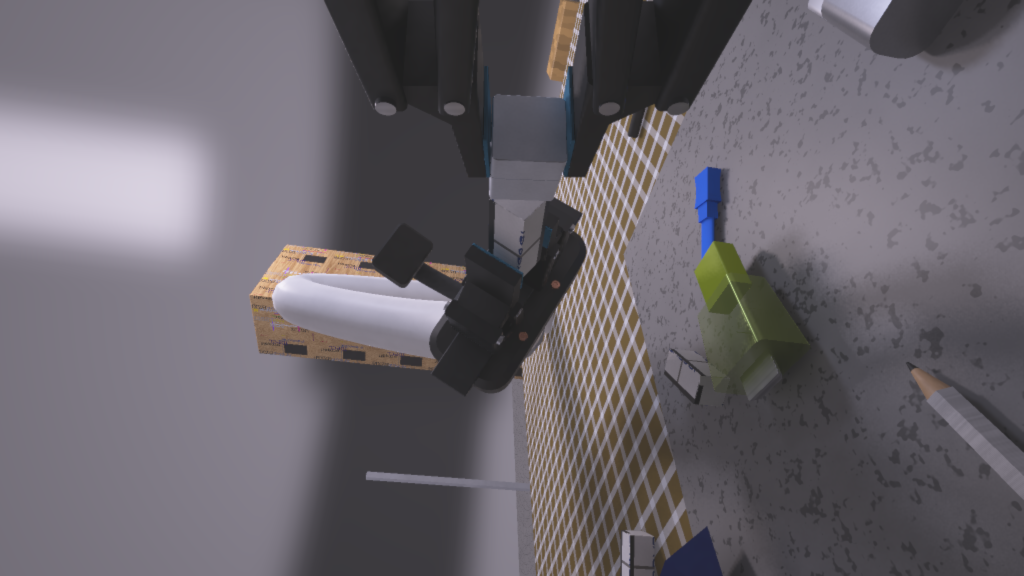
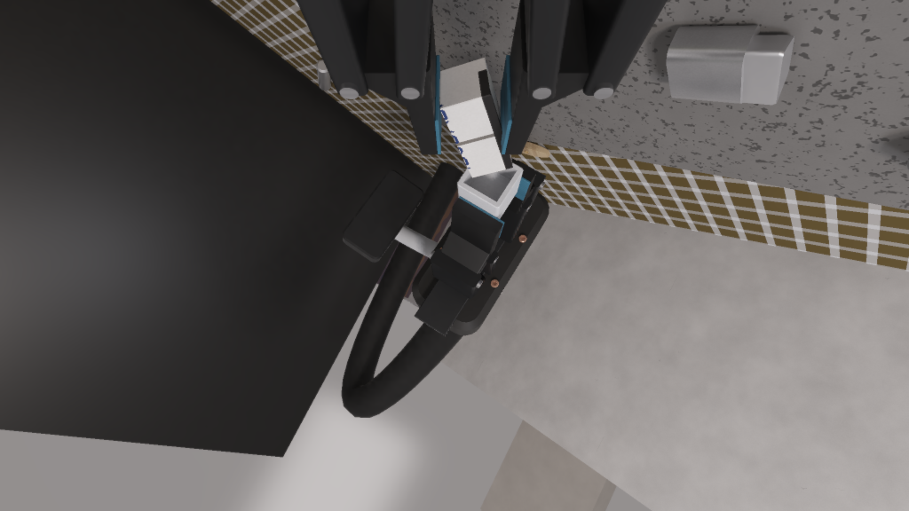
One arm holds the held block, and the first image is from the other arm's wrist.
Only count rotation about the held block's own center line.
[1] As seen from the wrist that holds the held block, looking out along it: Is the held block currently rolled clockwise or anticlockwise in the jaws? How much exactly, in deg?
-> 5 deg anticlockwise
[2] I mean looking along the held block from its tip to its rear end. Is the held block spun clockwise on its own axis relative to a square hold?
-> Yes
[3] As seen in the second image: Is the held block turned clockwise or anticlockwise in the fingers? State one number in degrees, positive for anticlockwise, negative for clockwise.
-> 5
